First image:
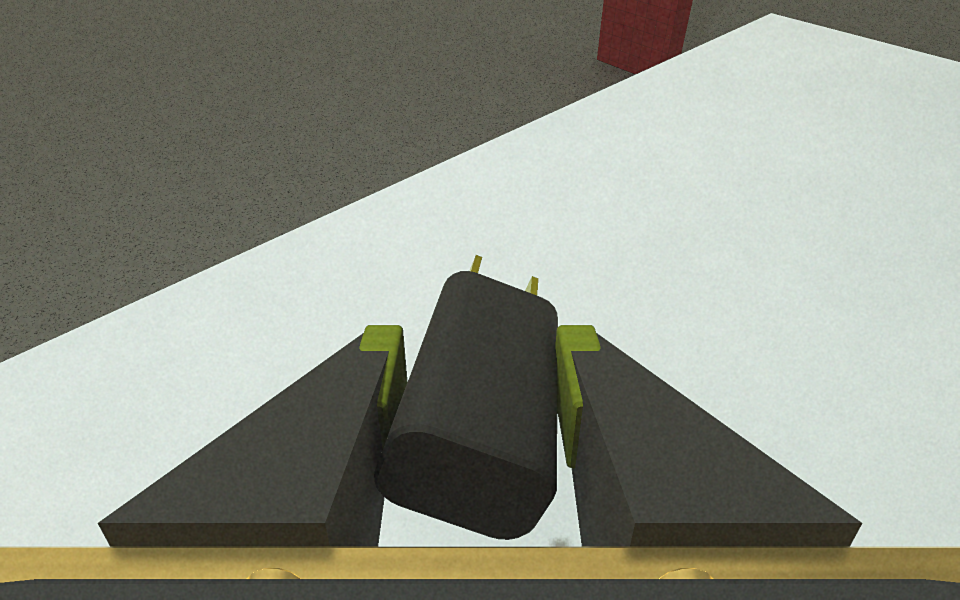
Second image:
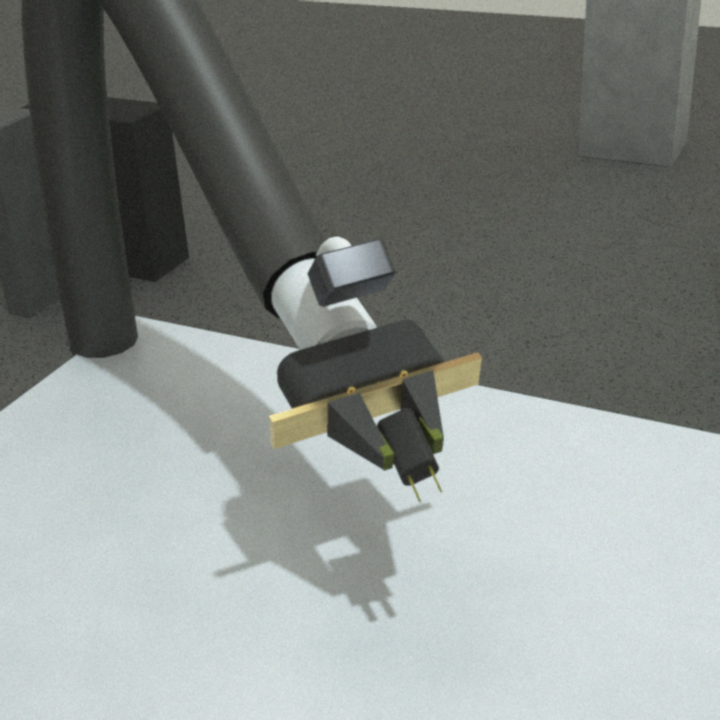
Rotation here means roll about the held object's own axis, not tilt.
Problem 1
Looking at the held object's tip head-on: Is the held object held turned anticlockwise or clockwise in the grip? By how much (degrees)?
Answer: 20° anticlockwise

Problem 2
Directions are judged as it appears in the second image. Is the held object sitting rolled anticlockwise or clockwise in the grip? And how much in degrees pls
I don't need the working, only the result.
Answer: 20° anticlockwise

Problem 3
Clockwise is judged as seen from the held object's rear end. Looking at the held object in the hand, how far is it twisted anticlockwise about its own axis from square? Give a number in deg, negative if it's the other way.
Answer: -20
